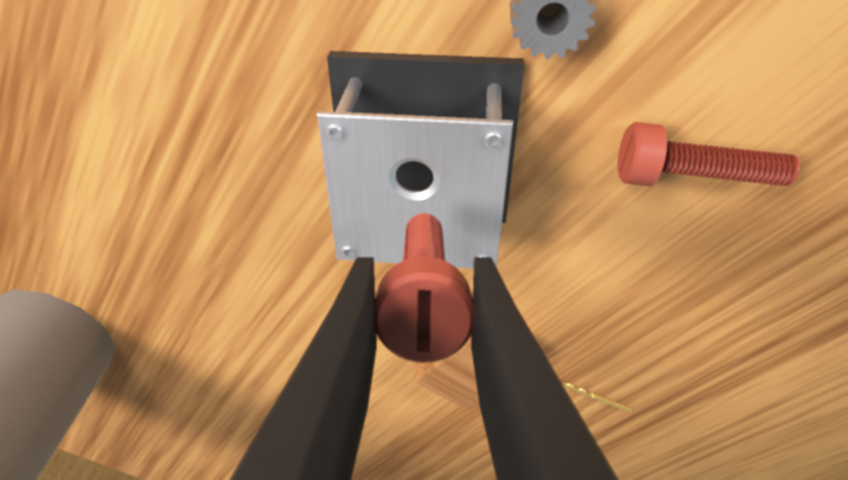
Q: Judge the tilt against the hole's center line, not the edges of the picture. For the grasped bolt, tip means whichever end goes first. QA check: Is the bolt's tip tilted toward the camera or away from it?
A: The tip is tilted 20° away from the camera.
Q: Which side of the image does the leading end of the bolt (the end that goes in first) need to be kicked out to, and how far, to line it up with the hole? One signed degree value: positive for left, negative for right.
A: -2°
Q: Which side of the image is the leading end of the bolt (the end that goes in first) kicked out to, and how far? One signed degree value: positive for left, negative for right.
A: 2°
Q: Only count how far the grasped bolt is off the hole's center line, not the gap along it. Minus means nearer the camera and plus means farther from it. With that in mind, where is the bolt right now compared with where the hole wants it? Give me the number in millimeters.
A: +5.1 mm
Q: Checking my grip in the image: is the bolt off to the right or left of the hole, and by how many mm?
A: Right, 6.1 mm
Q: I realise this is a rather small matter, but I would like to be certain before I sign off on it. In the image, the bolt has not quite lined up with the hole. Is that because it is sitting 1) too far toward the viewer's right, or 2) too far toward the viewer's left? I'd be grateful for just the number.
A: 1
